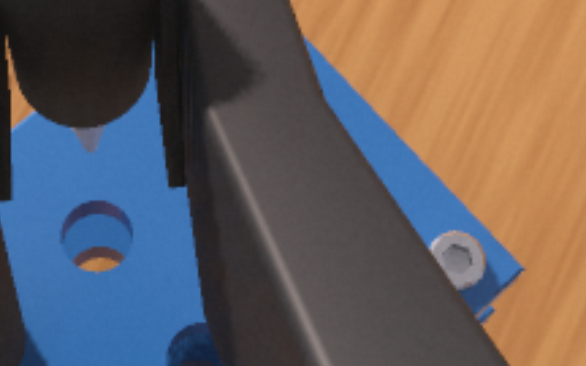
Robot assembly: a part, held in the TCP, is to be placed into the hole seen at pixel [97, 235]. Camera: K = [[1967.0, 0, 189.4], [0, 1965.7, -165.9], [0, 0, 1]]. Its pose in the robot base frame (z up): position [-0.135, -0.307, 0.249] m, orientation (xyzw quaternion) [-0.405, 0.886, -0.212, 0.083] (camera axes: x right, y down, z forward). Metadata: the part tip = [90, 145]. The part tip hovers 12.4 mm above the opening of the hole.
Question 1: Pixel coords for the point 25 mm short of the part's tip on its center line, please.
[85, 91]
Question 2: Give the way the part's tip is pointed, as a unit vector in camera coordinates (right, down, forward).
[-0.03, 0.35, 0.94]
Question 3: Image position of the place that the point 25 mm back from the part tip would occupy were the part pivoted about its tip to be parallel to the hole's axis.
[85, 65]
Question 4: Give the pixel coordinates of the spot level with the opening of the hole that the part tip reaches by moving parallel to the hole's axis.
[92, 179]
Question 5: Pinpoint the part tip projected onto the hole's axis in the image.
[94, 205]
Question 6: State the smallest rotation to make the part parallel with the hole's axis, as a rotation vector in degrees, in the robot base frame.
[4, 5, 0]
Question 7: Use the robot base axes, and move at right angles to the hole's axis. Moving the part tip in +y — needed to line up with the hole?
yes
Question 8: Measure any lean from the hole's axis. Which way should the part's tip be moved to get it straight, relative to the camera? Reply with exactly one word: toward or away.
toward
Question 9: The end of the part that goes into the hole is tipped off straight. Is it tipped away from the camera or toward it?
away
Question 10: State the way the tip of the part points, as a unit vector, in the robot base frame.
[0.08, -0.06, -0.99]
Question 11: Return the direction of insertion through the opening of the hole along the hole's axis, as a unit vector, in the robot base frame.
[0.00, 0.00, -1.00]
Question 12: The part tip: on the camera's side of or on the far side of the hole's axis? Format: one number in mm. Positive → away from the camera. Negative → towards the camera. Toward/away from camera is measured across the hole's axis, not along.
+6.4
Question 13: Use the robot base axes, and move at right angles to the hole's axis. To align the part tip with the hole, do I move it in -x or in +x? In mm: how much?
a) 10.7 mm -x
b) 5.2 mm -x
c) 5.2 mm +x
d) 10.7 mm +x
b
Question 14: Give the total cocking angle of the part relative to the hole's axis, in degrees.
6
